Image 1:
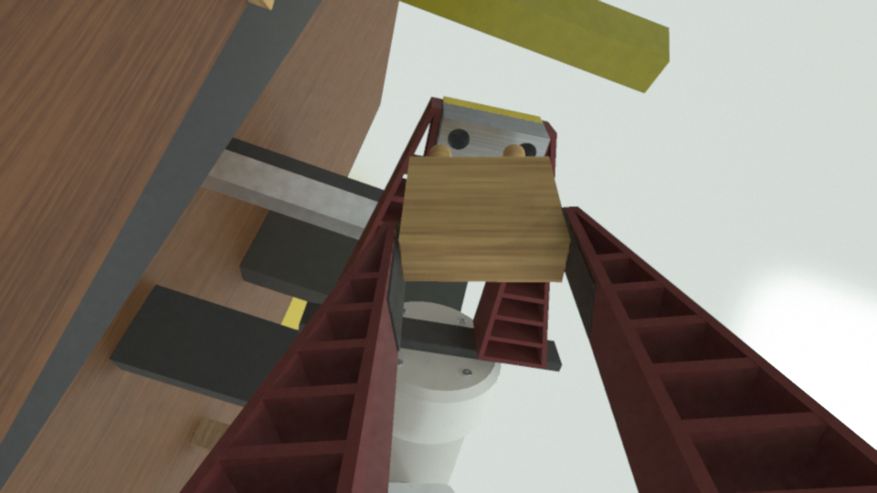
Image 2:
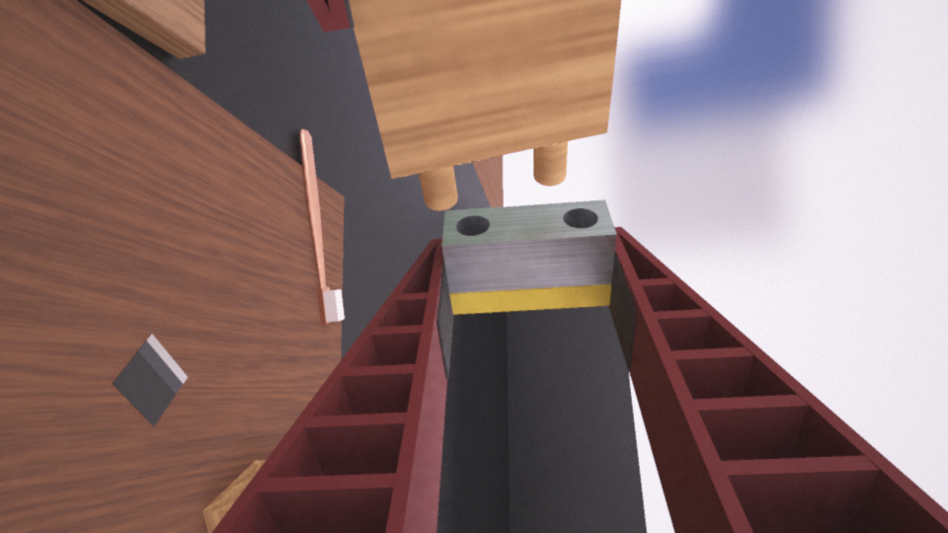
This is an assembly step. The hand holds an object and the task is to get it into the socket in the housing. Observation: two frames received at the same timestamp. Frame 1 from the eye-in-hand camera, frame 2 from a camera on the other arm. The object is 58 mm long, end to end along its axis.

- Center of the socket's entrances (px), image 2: (526, 221)
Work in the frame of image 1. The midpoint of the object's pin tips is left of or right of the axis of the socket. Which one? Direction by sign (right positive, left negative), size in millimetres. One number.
-6.1
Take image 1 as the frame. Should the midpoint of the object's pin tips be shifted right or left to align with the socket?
Right
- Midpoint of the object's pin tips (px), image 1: (476, 152)
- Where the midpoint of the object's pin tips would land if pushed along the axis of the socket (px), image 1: (475, 141)
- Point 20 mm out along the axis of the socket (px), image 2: (523, 149)
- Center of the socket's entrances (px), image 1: (492, 146)
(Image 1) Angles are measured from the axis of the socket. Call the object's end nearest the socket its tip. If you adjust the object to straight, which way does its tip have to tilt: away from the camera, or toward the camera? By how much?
Away from the camera, 6 degrees
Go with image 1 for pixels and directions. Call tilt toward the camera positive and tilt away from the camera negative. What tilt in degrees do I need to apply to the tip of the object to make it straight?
-6°
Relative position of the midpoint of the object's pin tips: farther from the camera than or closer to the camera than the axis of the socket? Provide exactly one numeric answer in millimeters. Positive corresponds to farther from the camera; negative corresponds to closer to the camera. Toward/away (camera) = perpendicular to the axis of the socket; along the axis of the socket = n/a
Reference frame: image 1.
-3.1
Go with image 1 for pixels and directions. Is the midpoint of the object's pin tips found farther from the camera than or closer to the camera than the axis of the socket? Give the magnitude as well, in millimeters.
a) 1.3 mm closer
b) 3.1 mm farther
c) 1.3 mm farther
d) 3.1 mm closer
d
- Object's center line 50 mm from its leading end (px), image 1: (482, 244)
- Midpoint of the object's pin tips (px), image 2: (496, 189)
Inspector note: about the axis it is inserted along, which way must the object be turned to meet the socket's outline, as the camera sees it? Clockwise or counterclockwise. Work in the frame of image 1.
clockwise
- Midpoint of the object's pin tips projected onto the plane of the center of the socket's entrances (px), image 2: (498, 222)
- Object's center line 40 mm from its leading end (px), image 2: (483, 18)
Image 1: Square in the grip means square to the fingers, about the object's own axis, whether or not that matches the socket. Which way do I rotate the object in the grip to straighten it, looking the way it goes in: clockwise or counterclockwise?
counterclockwise
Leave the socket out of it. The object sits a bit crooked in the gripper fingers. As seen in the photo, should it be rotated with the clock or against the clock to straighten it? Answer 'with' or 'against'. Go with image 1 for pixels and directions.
against
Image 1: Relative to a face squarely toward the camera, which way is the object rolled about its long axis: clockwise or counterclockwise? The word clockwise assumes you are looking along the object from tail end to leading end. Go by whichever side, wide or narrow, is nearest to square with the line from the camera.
Clockwise
